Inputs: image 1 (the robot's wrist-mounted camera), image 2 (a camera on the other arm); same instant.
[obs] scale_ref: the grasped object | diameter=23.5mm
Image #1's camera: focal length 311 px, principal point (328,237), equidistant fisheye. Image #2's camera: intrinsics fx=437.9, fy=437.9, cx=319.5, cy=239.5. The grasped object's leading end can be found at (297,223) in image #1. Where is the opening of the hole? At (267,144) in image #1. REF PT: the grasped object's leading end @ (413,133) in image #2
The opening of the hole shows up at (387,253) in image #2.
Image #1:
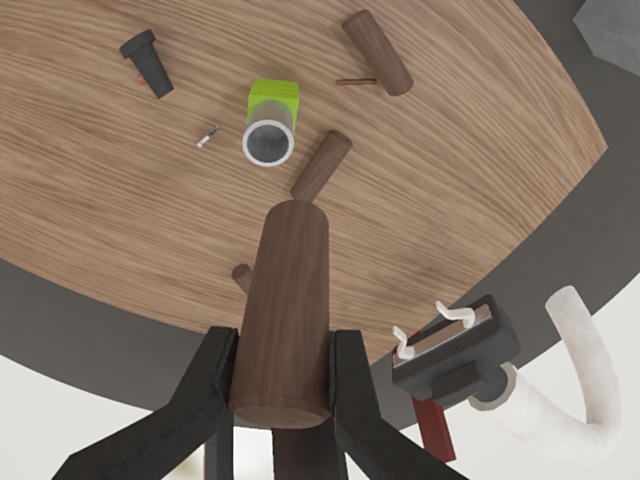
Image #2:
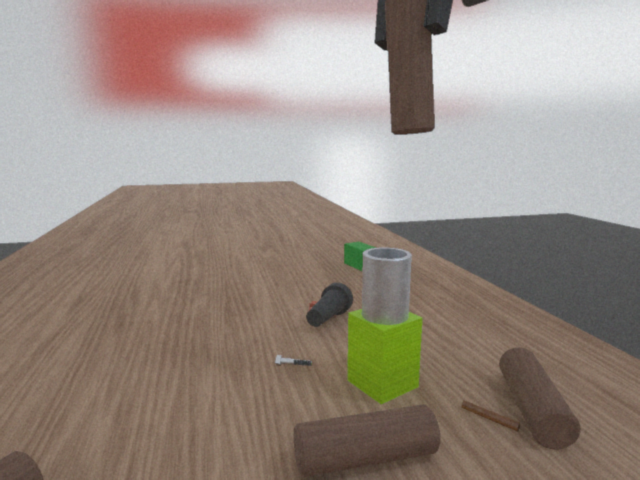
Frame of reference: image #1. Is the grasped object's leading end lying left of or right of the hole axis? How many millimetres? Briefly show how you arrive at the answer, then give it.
Tip at (297,223), hole at (267,144)
Gap along the axis ≈ 70.6 mm
Pushed straight in, it lands at (293,142)
Its miss has a component of 25.6 px right
Scale that way ≈ 1.81 px/mm
Offset = 25.6 / 1.81 = 14.1 mm
Final answer: right, 14.1 mm
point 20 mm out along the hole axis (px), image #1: (265,161)
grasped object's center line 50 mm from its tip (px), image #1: (284,347)
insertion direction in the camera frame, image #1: [-0.11, -0.67, 0.73]
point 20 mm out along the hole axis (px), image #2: (388,220)
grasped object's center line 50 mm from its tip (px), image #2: (409,35)
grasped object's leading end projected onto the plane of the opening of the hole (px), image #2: (407,257)
